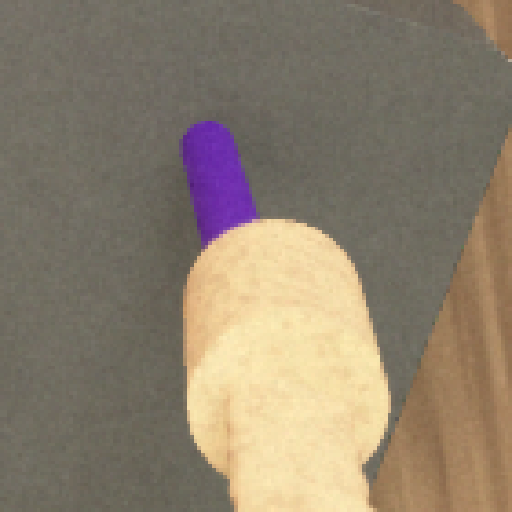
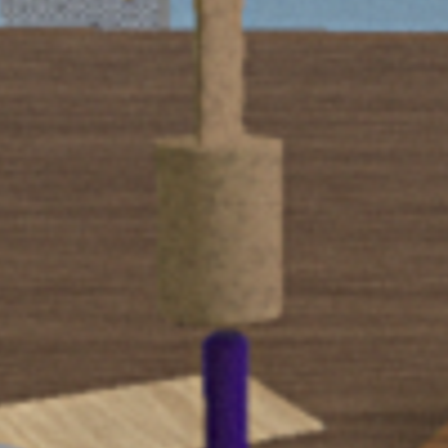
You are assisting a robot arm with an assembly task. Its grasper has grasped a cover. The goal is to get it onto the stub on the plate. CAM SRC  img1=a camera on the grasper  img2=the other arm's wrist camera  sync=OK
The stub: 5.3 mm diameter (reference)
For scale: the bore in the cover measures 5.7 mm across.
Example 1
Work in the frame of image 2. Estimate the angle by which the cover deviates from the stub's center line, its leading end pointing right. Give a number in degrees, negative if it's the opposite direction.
-0.2

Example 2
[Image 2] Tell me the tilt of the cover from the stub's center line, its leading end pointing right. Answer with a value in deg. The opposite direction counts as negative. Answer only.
-0.2

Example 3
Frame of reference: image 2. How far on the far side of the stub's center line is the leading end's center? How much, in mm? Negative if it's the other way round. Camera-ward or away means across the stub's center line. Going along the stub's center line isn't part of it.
-1.7

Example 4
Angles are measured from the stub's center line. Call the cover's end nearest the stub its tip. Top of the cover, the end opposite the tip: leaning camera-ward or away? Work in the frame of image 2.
Away

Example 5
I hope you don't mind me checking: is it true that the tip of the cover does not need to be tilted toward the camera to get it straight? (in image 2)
Yes

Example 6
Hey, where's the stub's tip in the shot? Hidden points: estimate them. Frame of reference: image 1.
(246, 287)

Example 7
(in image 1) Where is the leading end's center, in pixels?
(272, 302)

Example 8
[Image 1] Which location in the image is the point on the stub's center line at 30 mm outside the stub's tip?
(290, 447)

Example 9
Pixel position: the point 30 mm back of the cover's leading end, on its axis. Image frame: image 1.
(298, 472)

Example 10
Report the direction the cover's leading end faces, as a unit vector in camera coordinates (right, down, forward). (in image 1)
[0.06, -0.31, 0.95]

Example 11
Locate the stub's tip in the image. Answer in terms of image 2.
(225, 334)

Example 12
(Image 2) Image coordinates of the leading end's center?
(220, 313)

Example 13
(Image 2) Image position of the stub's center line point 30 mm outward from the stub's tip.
(223, 72)

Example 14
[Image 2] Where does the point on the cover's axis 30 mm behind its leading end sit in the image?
(219, 46)

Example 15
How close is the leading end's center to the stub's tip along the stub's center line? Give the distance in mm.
2.9 mm

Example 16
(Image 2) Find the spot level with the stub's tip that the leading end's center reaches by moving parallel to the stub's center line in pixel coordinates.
(220, 338)

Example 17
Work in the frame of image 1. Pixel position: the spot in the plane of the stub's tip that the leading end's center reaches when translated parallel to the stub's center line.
(268, 289)
